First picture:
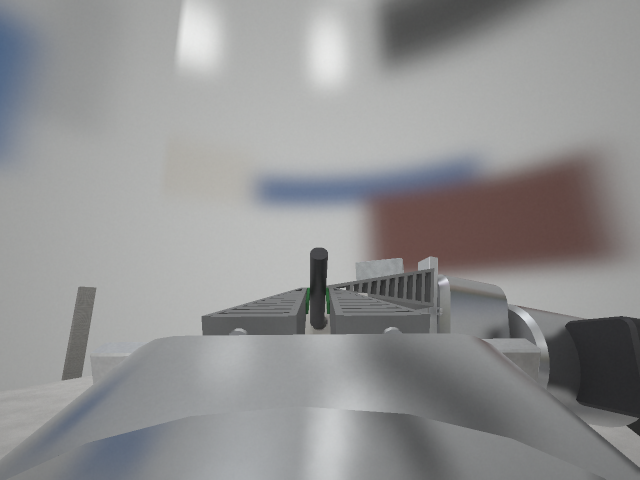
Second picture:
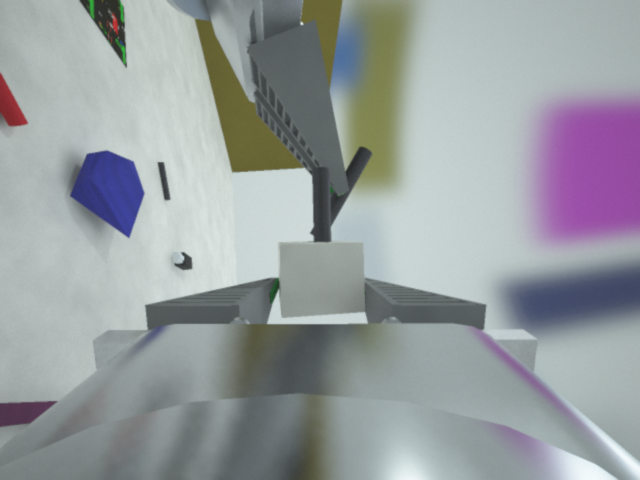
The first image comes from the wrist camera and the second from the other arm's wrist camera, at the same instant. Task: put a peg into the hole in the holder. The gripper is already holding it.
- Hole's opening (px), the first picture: (319, 321)
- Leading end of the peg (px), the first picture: (317, 321)
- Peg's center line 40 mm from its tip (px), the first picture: (318, 264)
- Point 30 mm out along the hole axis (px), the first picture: (320, 318)
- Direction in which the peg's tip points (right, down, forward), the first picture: [-0.03, 0.77, 0.64]
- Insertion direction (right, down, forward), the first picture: [-0.02, 0.32, 0.95]
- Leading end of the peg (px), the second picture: (316, 237)
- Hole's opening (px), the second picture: (316, 241)
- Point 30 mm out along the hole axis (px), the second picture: (315, 175)
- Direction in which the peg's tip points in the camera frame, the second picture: [-0.49, 0.87, -0.06]
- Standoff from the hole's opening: 0.20 cm
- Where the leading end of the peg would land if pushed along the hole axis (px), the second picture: (316, 241)
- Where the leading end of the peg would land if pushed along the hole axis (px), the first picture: (317, 321)
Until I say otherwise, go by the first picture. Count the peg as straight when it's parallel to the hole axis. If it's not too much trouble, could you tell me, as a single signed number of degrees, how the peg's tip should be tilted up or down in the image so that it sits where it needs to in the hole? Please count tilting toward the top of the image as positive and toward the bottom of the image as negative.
+31°
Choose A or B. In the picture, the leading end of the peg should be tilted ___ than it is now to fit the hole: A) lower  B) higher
B
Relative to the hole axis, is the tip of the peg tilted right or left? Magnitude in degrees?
Left, 1°
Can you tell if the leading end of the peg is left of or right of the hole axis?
Left
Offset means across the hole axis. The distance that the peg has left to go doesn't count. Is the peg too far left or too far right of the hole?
left
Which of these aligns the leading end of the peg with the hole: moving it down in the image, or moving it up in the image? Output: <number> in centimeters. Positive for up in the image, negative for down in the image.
0.00
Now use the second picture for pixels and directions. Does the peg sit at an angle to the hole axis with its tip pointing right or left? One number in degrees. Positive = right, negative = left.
-31
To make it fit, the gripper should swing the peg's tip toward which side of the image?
Right
